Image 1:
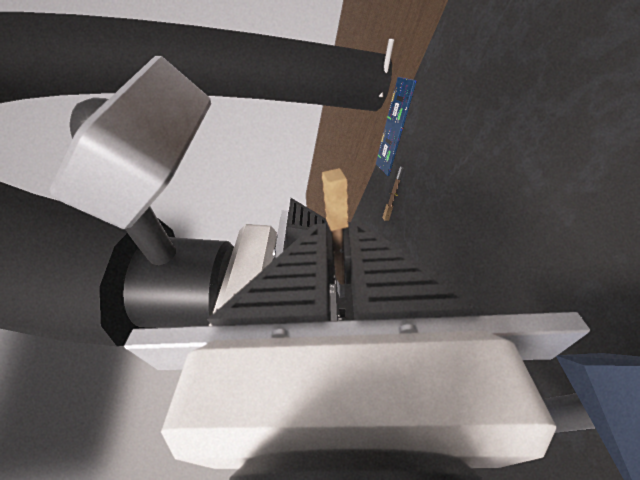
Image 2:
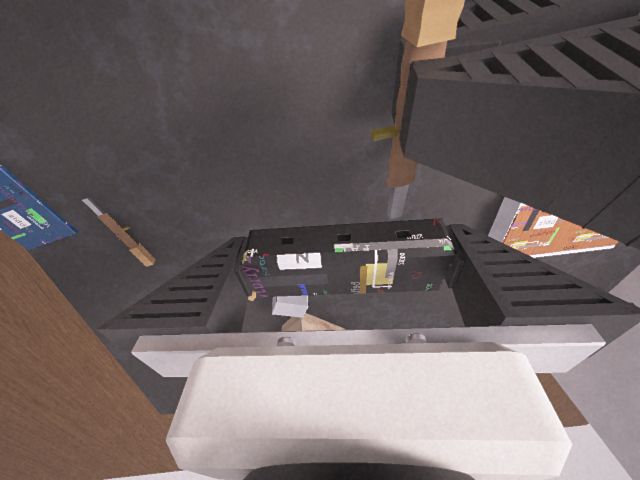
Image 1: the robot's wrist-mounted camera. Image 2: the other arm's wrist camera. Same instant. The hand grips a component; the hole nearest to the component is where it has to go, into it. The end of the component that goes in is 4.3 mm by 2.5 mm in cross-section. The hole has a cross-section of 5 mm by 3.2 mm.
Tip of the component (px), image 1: (341, 294)
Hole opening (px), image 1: (342, 313)
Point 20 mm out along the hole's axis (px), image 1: (343, 292)
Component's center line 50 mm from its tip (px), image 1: (336, 223)
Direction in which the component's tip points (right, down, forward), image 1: [0.09, 0.70, 0.71]
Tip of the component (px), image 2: (394, 215)
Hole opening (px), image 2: (403, 234)
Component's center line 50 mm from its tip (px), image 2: (426, 41)
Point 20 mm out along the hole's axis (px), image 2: (411, 193)
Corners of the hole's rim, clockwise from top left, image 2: (395, 231), (409, 230), (410, 236), (397, 237)
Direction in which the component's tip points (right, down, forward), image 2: [0.10, 0.59, 0.80]
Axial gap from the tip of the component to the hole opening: 0.0111 m
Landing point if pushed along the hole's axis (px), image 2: (391, 236)
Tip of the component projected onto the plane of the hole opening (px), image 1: (340, 305)

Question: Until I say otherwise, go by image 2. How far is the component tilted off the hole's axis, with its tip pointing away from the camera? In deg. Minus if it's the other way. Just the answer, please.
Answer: 2

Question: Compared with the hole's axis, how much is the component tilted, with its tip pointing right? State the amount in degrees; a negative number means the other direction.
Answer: -1

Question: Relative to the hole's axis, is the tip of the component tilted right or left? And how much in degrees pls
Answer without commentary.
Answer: Left, 1°

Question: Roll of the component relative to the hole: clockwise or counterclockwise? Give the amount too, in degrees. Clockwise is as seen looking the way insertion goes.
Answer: Counterclockwise, 15°

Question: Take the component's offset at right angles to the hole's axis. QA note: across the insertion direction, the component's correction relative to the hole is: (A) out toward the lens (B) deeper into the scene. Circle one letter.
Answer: B

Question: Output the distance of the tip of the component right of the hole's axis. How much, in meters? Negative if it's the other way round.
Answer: -0.0041

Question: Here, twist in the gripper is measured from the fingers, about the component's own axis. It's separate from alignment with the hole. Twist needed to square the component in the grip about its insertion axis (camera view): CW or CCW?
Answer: CW

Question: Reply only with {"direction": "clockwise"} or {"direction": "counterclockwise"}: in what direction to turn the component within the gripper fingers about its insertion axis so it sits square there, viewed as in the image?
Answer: {"direction": "clockwise"}

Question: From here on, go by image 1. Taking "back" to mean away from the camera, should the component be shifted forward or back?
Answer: forward

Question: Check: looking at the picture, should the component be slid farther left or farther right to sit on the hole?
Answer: Farther right

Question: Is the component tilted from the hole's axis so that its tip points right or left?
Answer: Right

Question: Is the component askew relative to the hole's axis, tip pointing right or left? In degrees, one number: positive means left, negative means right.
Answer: -3
